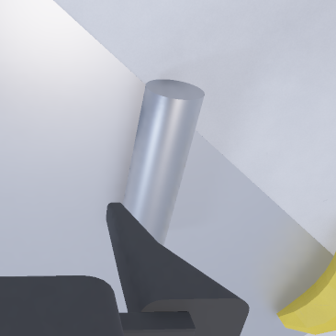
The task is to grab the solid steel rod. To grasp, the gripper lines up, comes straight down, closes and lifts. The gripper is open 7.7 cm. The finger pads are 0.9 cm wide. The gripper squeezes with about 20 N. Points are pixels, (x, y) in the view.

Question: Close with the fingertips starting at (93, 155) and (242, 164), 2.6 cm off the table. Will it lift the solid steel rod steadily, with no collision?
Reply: No
